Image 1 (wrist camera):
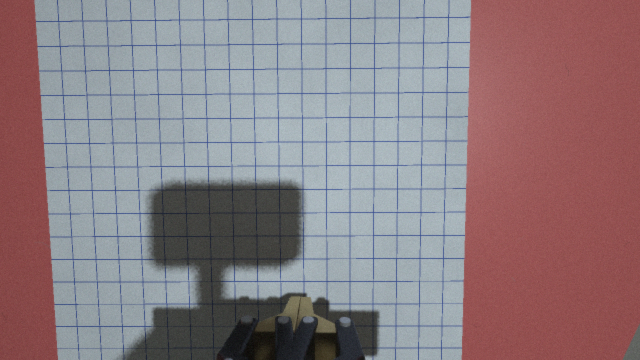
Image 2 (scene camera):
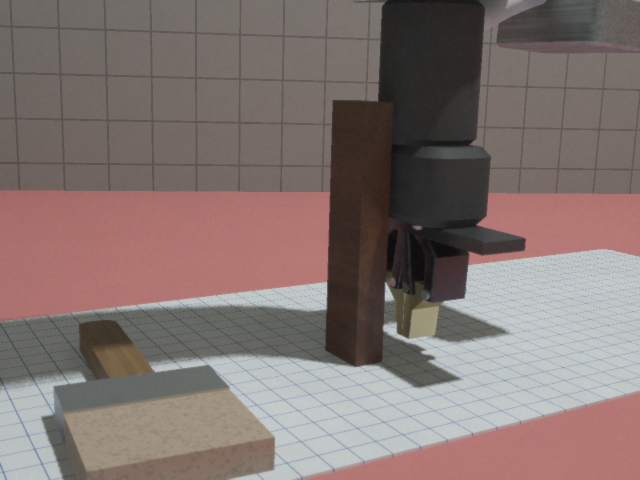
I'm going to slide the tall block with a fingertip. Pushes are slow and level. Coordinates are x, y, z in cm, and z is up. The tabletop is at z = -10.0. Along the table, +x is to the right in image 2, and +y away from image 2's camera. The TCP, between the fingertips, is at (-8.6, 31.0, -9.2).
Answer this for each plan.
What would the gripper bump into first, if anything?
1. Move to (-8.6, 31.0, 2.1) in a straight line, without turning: Nothing
